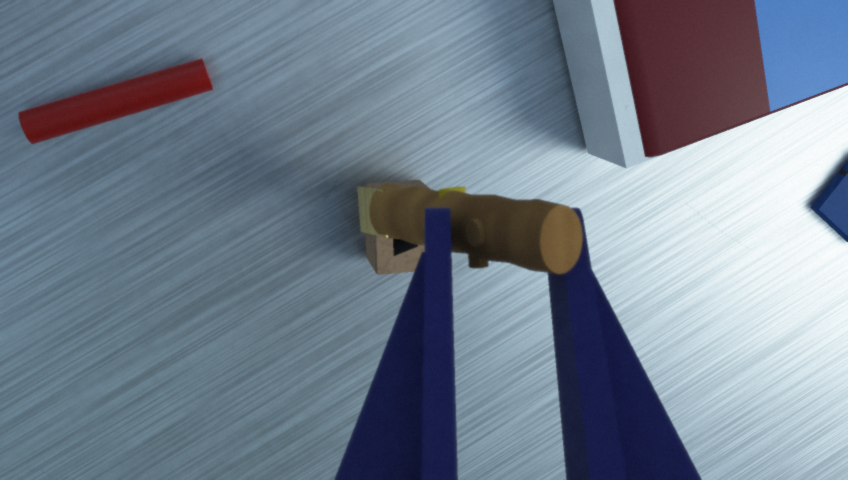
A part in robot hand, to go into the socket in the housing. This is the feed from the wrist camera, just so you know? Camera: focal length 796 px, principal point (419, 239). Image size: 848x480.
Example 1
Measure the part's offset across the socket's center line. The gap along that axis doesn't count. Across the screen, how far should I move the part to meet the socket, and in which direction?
8.7 mm to the right

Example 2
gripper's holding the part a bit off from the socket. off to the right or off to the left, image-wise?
to the left

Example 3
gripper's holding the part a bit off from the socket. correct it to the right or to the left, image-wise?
to the right

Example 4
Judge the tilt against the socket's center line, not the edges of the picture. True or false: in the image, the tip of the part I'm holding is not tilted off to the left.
False

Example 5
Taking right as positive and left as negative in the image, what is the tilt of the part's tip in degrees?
-17.7°

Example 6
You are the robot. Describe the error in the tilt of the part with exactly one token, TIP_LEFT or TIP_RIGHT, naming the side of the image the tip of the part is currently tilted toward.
TIP_LEFT

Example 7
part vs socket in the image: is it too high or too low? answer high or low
high

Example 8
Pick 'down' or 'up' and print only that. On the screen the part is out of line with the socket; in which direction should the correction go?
down

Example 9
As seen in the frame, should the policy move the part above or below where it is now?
Below

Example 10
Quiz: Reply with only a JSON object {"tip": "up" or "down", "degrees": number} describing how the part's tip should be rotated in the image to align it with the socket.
{"tip": "up", "degrees": 7.4}
